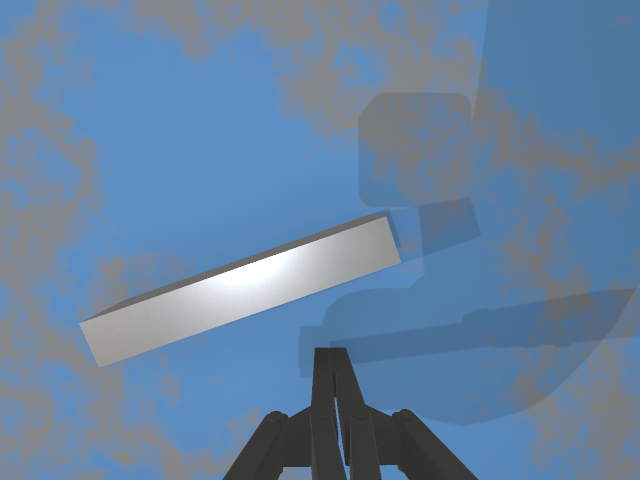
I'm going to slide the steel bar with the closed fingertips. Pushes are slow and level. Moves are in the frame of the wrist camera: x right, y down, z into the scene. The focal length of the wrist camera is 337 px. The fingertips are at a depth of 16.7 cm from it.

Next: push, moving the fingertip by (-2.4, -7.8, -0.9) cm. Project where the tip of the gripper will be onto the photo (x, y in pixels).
(279, 199)

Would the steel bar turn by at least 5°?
Yes.

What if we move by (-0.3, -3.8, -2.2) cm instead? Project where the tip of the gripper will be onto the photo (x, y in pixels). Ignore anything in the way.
(325, 288)

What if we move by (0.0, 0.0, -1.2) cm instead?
(331, 368)
